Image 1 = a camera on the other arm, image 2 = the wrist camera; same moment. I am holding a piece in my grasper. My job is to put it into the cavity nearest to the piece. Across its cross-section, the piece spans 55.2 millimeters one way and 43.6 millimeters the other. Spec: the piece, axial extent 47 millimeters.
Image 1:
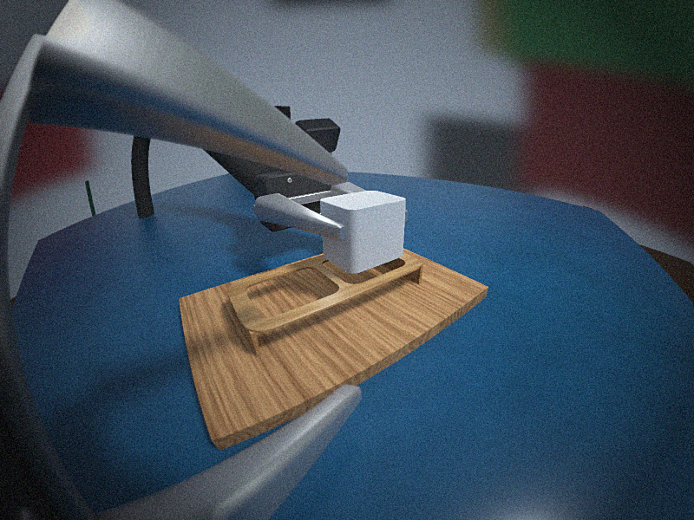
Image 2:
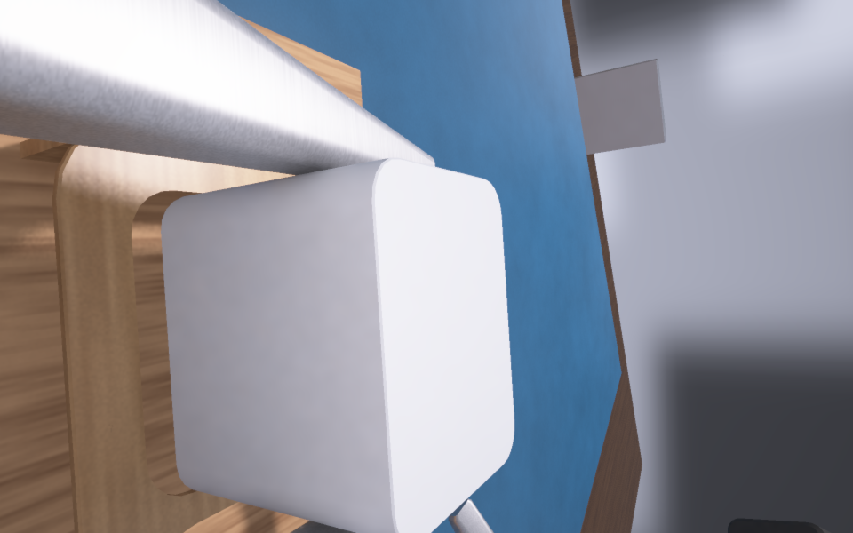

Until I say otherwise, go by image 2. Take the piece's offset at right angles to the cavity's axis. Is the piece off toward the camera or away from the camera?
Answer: toward the camera
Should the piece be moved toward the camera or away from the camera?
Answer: away from the camera
